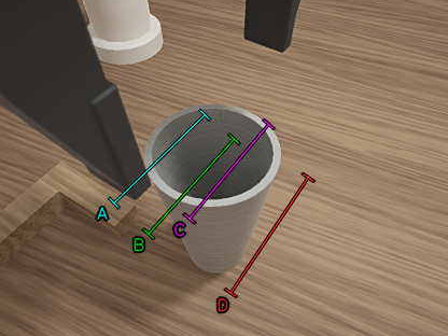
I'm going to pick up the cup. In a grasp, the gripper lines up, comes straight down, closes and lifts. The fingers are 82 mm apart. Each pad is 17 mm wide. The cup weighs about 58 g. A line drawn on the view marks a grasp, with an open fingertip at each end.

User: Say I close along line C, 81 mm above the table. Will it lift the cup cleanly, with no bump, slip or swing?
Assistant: No
